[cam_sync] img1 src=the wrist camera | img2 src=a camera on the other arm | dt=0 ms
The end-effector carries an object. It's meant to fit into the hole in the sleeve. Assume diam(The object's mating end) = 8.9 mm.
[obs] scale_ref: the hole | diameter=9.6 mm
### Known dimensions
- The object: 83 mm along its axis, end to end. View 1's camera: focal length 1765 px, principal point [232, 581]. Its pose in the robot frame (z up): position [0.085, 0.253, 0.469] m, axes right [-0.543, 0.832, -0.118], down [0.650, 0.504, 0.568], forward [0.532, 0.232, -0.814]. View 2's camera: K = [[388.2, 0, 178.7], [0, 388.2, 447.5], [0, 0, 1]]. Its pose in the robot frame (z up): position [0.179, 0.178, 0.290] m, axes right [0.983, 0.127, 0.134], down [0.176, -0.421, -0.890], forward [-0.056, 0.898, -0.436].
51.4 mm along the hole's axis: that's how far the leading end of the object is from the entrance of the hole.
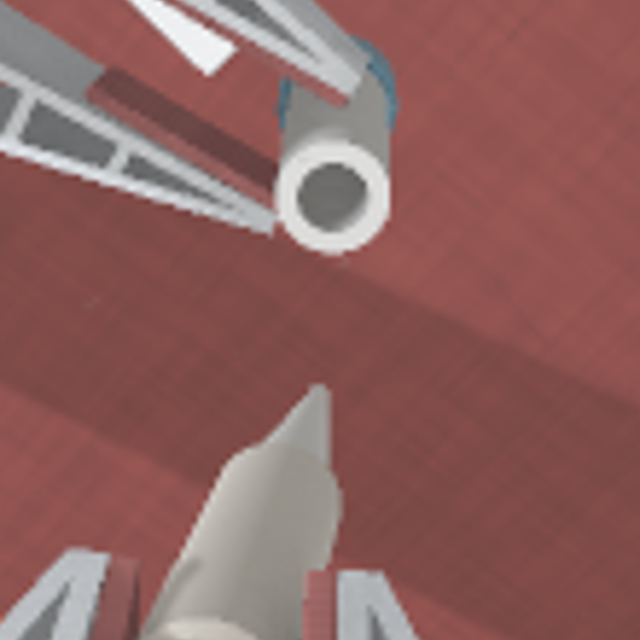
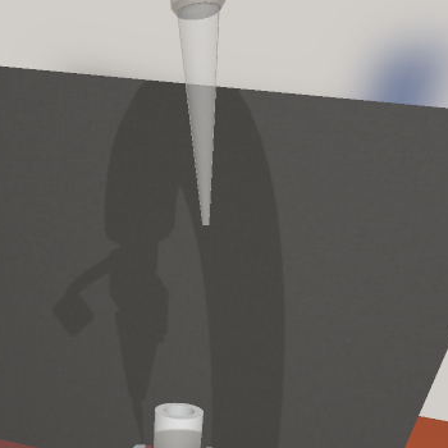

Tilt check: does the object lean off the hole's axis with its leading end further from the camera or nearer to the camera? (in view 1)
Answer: further
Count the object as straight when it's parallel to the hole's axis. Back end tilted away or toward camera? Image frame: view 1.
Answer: toward
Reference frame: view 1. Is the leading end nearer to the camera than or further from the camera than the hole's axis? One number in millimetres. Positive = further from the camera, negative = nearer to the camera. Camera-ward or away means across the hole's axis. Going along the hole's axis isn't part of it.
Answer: 4.2
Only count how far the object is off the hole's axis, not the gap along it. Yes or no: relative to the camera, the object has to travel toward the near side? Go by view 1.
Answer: Yes
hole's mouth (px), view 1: [333, 198]
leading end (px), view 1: [319, 392]
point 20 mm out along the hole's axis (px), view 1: [330, 252]
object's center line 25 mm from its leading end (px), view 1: [295, 457]
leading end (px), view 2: [205, 225]
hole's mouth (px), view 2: [179, 410]
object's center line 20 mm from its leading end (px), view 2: [202, 127]
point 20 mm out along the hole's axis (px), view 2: [183, 346]
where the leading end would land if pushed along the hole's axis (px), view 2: [191, 409]
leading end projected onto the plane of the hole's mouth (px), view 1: [327, 228]
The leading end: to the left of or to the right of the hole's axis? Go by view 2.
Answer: right
